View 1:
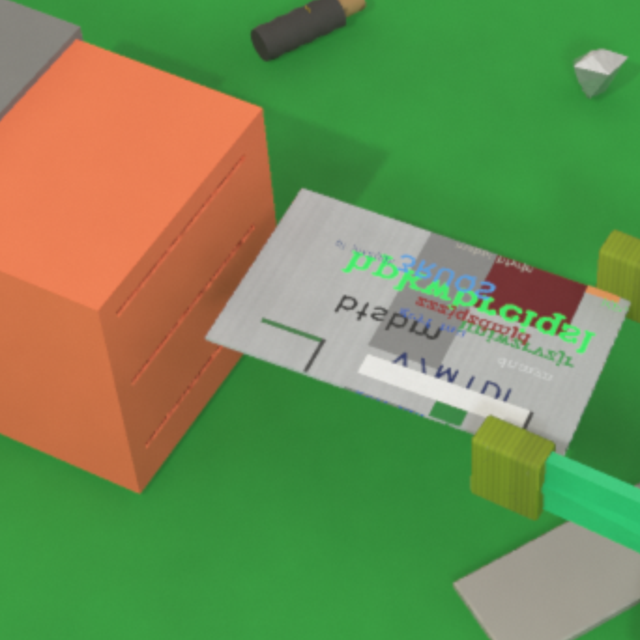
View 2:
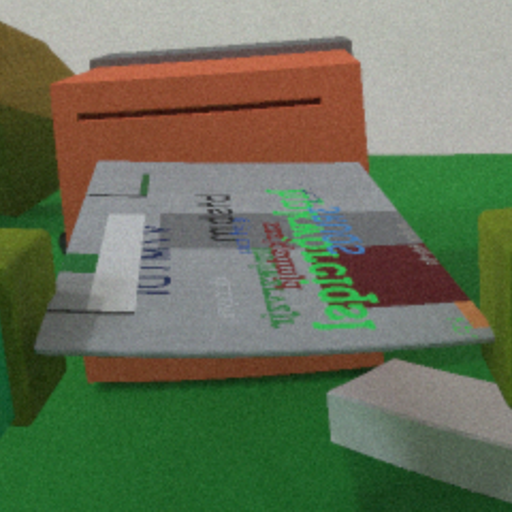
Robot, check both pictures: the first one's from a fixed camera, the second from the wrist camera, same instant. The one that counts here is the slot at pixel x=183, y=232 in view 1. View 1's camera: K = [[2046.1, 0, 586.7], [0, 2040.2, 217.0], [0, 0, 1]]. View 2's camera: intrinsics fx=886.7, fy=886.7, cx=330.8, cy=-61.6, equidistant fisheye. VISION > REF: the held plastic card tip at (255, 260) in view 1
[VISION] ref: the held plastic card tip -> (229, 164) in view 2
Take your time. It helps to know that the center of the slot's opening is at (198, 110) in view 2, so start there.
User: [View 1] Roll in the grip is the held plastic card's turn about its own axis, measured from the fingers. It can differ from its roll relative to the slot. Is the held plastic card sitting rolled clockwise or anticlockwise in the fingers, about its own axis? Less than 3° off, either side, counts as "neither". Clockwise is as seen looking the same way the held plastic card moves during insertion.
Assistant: Clockwise
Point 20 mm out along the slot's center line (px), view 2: (188, 122)
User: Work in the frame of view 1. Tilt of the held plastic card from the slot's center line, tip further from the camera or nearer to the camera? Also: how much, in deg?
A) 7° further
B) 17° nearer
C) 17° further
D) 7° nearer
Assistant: D
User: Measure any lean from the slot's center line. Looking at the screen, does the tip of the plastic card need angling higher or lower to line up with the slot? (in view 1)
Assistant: Higher
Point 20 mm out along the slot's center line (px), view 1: (258, 261)
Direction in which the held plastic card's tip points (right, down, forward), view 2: [-0.17, -0.01, 0.99]
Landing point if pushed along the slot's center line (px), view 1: (204, 240)
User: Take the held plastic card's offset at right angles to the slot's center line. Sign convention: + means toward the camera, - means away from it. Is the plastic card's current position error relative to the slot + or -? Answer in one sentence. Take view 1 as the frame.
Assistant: The error is -.
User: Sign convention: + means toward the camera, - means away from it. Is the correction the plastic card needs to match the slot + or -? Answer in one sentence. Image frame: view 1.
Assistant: The correction is +.
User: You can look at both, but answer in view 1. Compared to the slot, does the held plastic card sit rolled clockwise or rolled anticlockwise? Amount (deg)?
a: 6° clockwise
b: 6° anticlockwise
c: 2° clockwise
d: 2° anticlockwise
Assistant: a
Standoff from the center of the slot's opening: 14 mm
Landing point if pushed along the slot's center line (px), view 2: (233, 153)
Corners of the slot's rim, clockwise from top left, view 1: (242, 156), (242, 160), (121, 312), (120, 308)
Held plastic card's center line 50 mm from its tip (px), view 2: (248, 248)
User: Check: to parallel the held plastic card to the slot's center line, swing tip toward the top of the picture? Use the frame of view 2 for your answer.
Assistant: No
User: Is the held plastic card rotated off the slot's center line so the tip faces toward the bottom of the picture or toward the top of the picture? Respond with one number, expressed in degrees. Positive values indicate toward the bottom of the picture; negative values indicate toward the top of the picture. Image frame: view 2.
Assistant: -4
